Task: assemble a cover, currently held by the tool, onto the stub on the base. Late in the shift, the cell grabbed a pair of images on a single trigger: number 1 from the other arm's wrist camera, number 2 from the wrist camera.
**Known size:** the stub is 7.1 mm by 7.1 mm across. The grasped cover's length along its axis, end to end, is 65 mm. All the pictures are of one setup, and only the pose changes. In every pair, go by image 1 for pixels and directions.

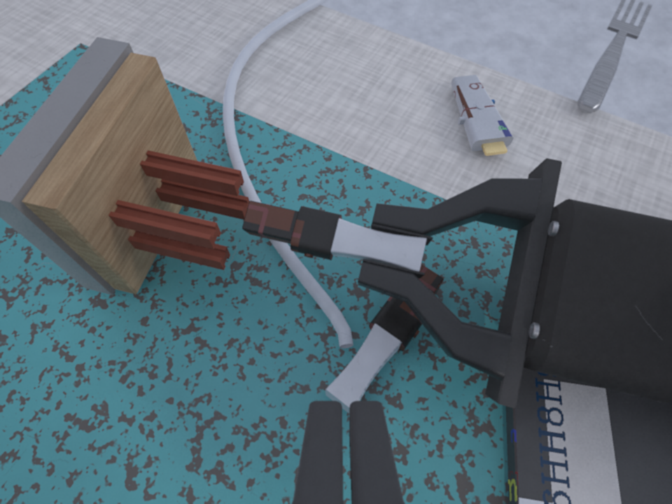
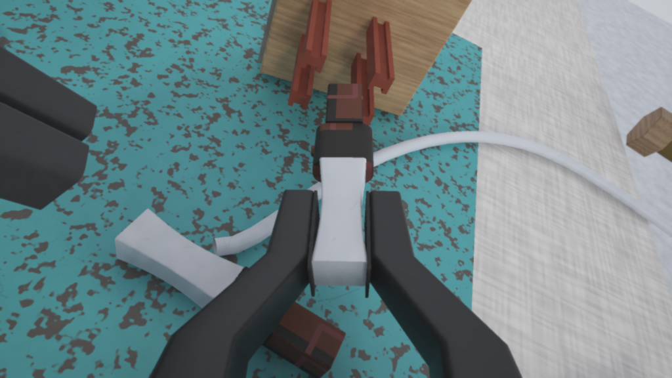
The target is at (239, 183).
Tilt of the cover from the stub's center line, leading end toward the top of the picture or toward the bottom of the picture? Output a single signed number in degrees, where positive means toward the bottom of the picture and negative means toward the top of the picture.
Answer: 0
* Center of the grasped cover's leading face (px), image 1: (249, 217)

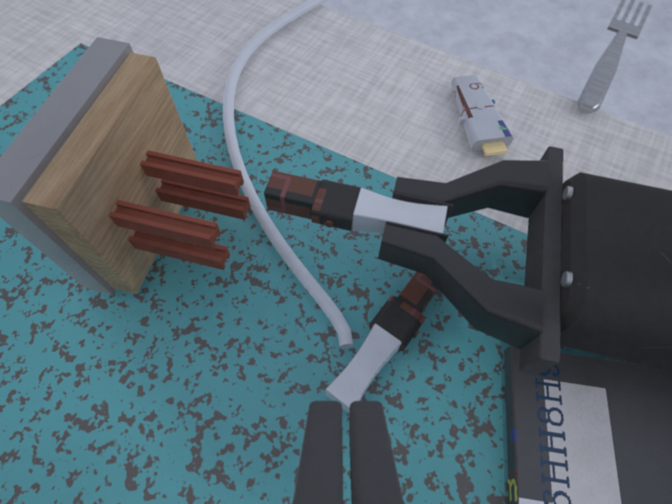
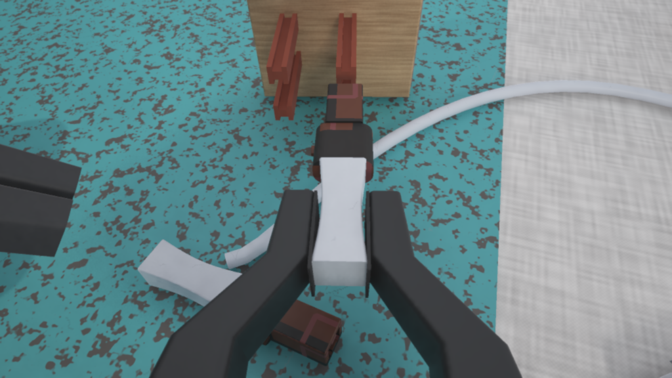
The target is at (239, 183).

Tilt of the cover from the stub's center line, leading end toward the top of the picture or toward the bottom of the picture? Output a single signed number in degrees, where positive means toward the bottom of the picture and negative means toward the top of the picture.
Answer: 0
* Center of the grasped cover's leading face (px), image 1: (270, 190)

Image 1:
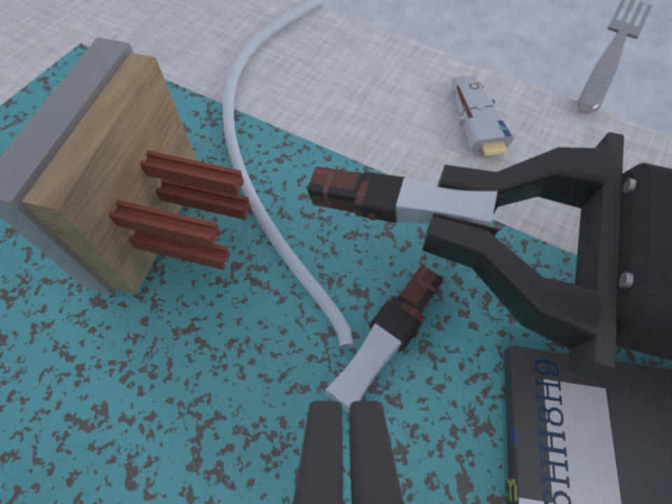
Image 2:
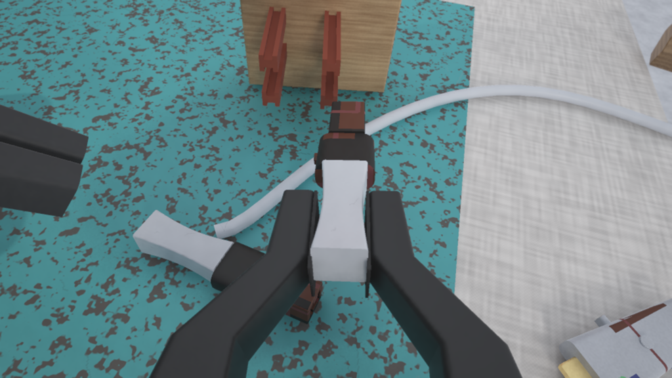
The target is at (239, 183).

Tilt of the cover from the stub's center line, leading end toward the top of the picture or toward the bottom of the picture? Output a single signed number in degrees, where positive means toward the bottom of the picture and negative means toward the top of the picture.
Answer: +3
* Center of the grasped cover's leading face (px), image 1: (314, 185)
